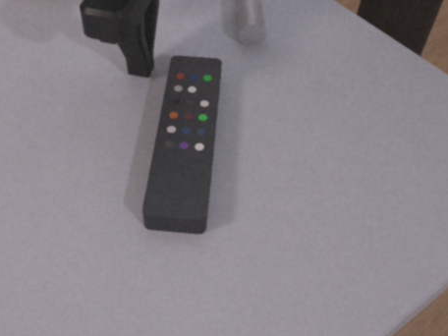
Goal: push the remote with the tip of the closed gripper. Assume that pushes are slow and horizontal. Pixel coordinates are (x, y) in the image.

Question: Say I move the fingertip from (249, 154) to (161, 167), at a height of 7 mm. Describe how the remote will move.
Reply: It slides, and turns clockwise by about 30° (seen from above).

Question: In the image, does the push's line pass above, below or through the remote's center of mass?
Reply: Below it

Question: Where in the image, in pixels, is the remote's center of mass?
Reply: (186, 134)
